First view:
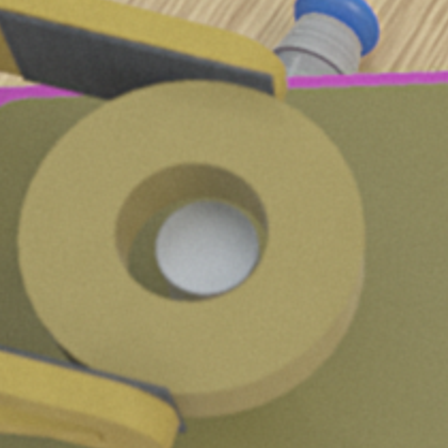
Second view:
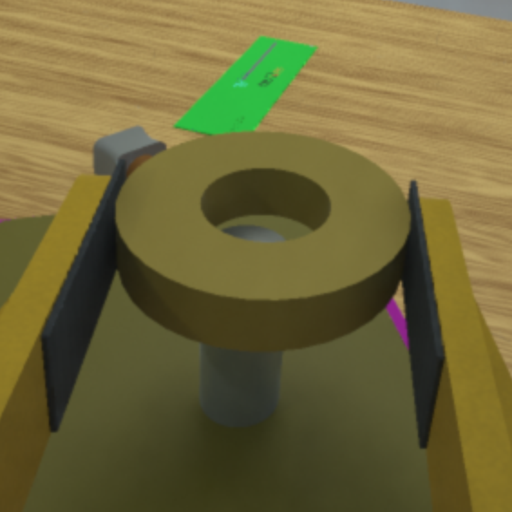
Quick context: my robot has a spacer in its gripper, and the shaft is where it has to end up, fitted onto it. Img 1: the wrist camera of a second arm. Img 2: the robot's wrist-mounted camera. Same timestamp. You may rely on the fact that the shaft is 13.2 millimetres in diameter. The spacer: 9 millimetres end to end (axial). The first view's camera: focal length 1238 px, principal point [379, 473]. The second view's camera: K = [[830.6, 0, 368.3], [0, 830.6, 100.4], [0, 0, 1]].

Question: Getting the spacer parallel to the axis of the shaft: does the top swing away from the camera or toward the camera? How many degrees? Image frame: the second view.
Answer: 0 degrees
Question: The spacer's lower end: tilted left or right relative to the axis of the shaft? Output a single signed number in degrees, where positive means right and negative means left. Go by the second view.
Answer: 0
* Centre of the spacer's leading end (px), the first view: [200, 263]
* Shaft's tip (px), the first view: [207, 246]
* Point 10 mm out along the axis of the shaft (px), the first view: [197, 209]
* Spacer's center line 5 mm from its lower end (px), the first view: [195, 245]
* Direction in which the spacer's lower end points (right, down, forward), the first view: [-0.01, 0.28, 0.96]
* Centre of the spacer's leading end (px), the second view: [263, 251]
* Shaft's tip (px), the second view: [246, 251]
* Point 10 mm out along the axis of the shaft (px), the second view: [249, 195]
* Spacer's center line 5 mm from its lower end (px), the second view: [265, 224]
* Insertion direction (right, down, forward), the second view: [-0.11, 0.89, 0.45]
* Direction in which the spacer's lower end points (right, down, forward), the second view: [-0.10, 0.89, 0.45]
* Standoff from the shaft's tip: 0.2 mm
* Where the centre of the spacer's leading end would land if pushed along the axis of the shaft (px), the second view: [263, 252]
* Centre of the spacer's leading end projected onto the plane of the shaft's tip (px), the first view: [201, 263]
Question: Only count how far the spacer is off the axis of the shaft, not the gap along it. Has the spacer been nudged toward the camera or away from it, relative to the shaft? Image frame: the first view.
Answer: Toward it
